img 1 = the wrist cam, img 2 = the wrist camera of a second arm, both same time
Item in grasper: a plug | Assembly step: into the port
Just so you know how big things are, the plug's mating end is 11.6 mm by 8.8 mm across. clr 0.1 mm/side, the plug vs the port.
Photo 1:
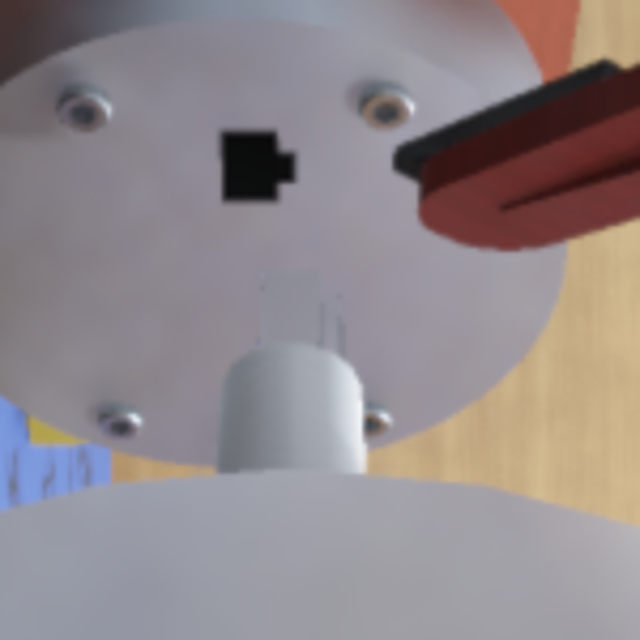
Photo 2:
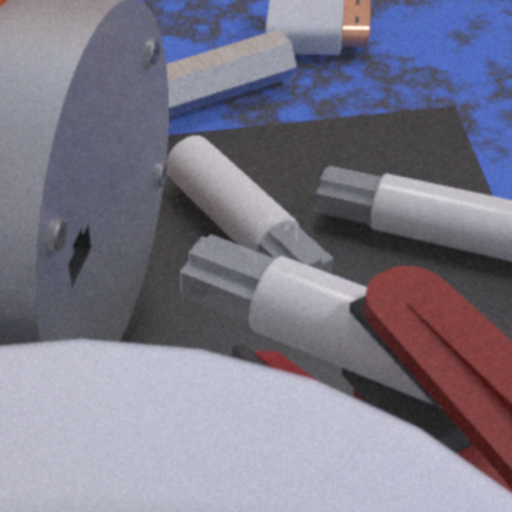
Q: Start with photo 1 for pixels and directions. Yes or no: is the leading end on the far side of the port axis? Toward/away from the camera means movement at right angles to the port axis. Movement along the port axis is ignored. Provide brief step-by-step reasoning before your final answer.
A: Photo 1: leading end at (290, 313), port at (249, 166)
Photo 2: leading end at (195, 265), port at (80, 256)
Let g be the gap along the axis, d the offset away from photo 1's camera, and s the offset to the right in photo 1
s ≈ 4.6 mm
In photo 1 it looks 16.0 mm out along the axis: 0.69 g + 0.72 d - 0.01 s = 16.0
In photo 2 it looks 21.8 mm out along the axis: 0.95 g + 0.21 d - 0.23 s = 21.8
Solving: g = 24.3 mm, d = -1.0 mm
Answer: no

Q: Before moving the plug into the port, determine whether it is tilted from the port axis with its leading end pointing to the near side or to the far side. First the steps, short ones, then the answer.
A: If it were straight, the plug would be seen about 49° from end-on
It's seen about 35° from end-on
Its tail end leans 49 - 35 = 14° to the near side, so its leading end points to the far side
Answer: far side

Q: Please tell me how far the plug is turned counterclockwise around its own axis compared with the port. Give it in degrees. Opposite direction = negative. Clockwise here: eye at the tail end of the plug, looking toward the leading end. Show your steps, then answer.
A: Across its leading end, its midline runs from (250, 312) to (330, 314)
Matched to the port, that would run from (250, 313) to (330, 313)
So it's rolled about 2° clockwise
Answer: -2
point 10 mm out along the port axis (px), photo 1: (249, 227)
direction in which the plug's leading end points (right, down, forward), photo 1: [0.00, -0.61, 0.80]
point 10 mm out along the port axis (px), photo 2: (127, 264)
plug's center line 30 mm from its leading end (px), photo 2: (342, 322)
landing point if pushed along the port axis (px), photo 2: (75, 243)
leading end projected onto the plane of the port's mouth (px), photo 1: (288, 159)
